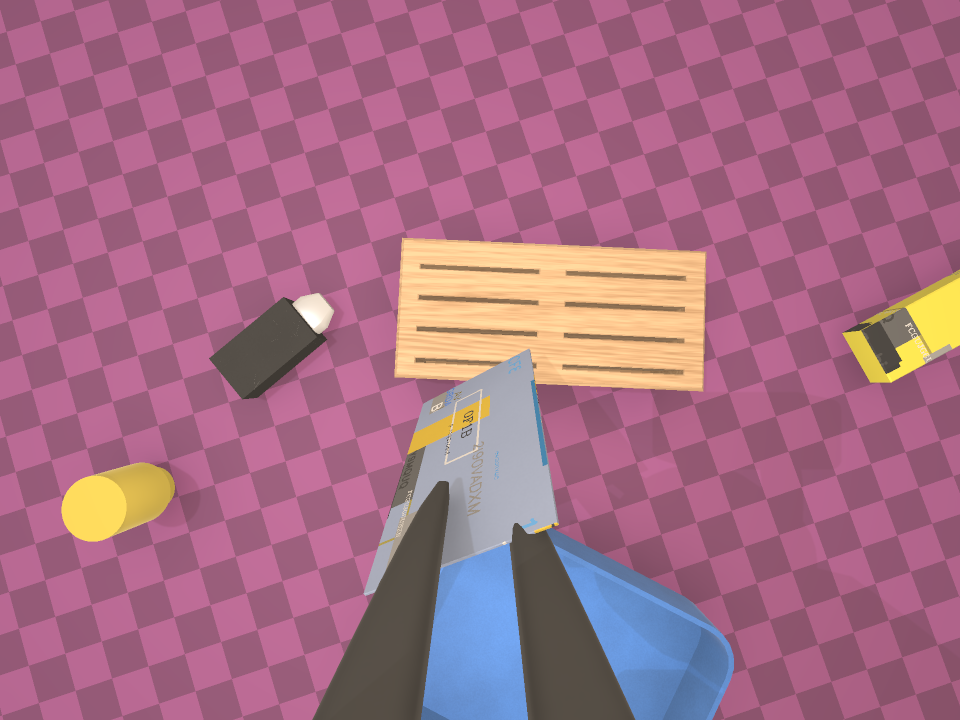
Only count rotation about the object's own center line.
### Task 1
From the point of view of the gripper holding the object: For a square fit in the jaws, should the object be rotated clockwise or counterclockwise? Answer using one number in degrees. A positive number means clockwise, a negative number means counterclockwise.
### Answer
32

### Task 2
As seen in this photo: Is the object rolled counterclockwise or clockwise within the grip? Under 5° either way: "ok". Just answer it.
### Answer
counterclockwise
